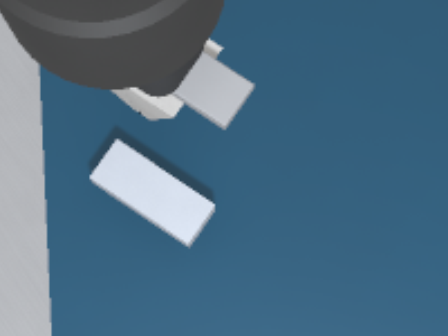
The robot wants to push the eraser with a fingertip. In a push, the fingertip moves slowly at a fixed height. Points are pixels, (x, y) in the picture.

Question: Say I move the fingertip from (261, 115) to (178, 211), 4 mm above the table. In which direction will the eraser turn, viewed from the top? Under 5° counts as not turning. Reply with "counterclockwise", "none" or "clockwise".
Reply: clockwise
